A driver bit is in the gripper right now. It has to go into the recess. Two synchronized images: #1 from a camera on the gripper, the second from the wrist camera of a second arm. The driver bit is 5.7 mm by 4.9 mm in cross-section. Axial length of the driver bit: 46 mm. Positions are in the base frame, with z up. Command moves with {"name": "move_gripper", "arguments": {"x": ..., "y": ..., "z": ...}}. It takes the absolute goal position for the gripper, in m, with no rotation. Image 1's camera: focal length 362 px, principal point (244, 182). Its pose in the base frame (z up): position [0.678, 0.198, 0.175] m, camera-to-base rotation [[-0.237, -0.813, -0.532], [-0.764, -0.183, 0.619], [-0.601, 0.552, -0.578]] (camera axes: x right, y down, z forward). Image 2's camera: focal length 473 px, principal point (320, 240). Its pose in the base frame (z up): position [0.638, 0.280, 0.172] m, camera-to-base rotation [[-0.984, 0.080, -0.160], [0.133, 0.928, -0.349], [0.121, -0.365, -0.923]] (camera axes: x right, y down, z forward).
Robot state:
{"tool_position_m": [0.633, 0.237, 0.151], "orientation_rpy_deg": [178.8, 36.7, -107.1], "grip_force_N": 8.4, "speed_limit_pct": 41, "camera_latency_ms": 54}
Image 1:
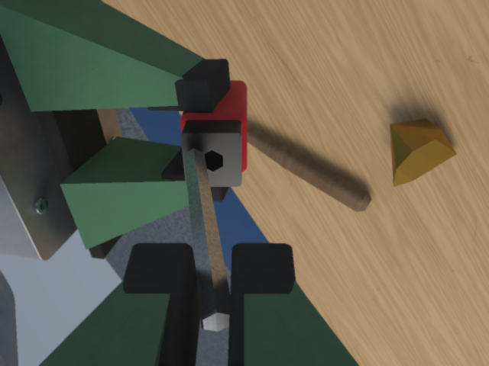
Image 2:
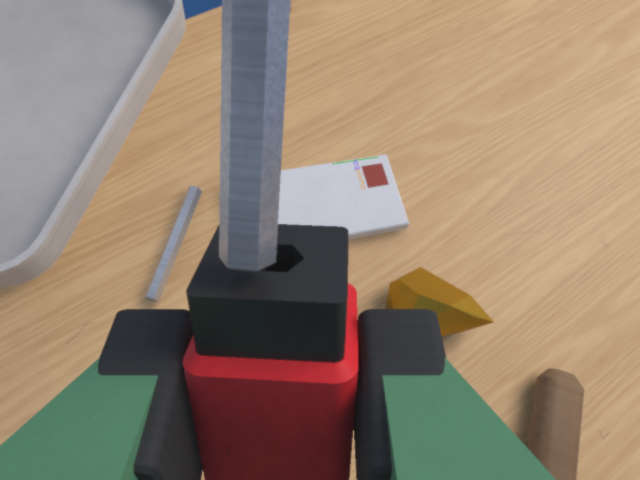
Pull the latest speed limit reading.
41%
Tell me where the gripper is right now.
[0.633, 0.237, 0.151]
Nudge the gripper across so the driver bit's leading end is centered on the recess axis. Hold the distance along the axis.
{"name": "move_gripper", "arguments": {"x": 0.630, "y": 0.234, "z": 0.149}}
